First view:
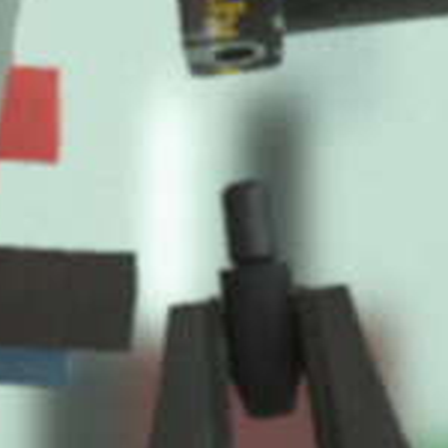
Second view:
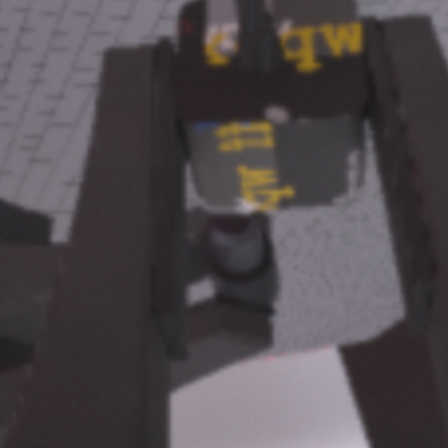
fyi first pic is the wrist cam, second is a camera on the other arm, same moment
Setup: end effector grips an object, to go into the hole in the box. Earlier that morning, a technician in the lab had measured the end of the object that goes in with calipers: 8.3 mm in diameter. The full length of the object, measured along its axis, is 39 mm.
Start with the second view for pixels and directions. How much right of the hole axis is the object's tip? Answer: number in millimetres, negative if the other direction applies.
-7.5
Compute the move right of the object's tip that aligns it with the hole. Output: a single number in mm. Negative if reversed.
7.5
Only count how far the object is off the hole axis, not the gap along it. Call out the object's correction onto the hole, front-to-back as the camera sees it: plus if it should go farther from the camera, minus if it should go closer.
-2.5 mm
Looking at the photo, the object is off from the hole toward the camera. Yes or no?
No
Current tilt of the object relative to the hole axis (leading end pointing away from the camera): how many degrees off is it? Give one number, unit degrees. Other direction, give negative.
0
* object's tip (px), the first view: (243, 183)
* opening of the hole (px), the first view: (234, 54)
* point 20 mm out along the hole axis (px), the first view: (248, 157)
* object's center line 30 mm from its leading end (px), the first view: (265, 360)
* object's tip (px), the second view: (232, 220)
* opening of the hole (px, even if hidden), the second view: (272, 149)
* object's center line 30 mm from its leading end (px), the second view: (247, 284)
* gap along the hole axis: 25.9 mm
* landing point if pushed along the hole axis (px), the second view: (214, 143)
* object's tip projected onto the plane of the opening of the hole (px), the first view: (225, 40)
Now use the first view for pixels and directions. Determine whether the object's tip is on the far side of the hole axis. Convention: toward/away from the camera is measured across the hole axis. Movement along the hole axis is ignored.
no
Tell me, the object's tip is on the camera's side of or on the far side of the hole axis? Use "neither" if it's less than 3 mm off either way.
camera's side
